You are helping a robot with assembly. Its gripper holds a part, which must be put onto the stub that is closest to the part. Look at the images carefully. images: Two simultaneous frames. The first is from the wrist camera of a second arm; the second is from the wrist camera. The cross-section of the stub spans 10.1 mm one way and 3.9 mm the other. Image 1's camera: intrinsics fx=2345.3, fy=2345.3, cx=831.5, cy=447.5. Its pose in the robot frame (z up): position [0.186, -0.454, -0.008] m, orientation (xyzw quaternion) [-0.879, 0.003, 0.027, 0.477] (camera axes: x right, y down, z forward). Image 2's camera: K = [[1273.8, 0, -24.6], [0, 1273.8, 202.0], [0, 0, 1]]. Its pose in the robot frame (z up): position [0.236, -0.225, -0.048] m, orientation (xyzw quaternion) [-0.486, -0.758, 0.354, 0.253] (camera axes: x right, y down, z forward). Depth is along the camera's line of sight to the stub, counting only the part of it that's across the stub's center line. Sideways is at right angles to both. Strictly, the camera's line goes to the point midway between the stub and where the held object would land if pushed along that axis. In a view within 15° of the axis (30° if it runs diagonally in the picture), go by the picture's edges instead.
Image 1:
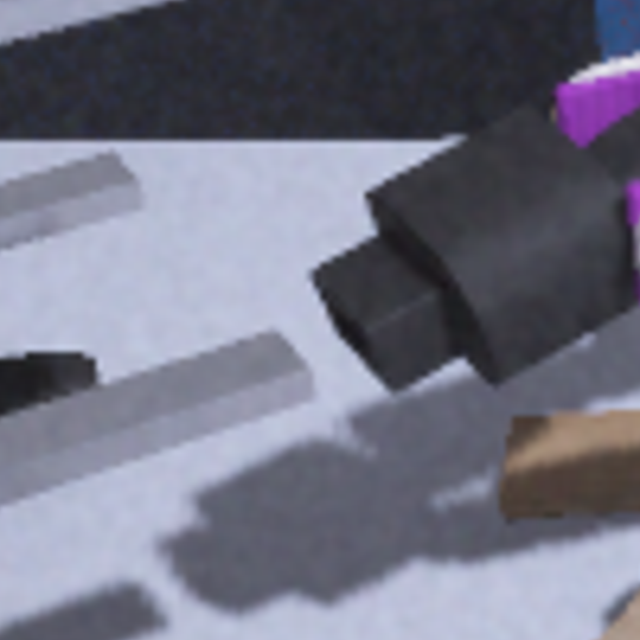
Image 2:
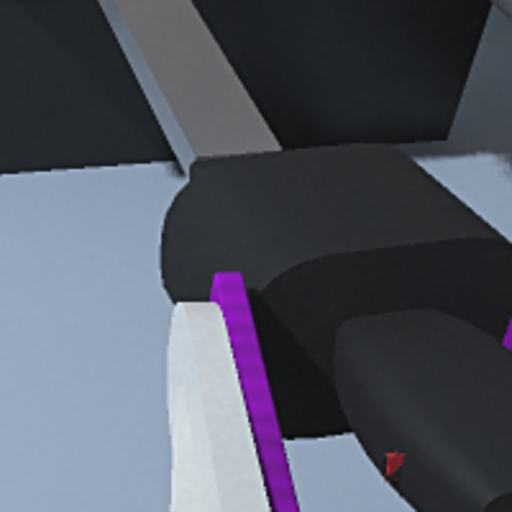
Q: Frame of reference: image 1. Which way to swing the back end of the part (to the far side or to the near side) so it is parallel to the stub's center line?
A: Far side
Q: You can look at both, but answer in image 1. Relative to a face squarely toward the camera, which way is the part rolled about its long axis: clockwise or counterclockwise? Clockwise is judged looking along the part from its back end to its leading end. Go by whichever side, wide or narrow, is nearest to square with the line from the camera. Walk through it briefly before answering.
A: Across its leading end, its midline runs from (334, 299) to (364, 366)
Square to the camera, that would run from (327, 295) to (372, 371)
So it's rolled about 34° counterclockwise
Answer: Counterclockwise
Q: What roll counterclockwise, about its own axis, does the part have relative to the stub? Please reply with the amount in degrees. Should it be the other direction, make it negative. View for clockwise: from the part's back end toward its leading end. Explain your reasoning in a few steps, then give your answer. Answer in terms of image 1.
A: Across its leading end, its midline runs from (334, 299) to (364, 366)
Matched to the stub, that would run from (334, 298) to (365, 366)
So it's rolled about 2° counterclockwise
Answer: 2
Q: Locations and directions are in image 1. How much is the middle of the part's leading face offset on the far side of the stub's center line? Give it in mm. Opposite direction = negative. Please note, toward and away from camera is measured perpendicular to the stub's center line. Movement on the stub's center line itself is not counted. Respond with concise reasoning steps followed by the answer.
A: Image 1: leading end at (350, 333), stub at (296, 363)
Image 2: leading end at (256, 191), stub at (236, 167)
Let g be the gap along the axis, d the offset away from image 1's camera, and s the offset downward in image 1
s ≈ -1.2 mm
In image 1 it looks 6.4 mm out along the axis: 0.97 g - 0.24 d = 6.4
In image 2 it looks 3.3 mm out along the axis: 0.68 g + 0.64 d + 0.35 s = 3.3
Solving: g = 6.4 mm, d = -0.9 mm
Answer: -0.9
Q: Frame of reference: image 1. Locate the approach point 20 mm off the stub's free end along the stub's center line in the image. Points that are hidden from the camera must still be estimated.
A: (466, 306)
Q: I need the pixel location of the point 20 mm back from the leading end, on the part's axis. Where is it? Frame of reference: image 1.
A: (508, 245)
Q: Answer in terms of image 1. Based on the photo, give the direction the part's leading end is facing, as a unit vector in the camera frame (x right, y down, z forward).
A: [-0.81, 0.50, -0.30]
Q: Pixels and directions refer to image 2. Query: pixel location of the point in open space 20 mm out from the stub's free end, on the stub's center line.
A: (302, 286)
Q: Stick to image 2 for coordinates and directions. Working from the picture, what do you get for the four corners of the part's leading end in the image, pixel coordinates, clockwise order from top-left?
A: (188, 160), (328, 144), (321, 222), (185, 238)
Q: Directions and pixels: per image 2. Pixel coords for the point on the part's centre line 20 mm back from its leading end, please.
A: (336, 283)
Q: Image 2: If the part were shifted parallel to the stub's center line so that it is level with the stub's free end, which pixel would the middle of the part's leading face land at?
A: (237, 156)
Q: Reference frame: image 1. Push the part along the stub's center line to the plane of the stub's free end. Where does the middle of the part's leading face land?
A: (294, 351)
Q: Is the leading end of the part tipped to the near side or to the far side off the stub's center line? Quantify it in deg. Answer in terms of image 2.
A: 11° to the far side
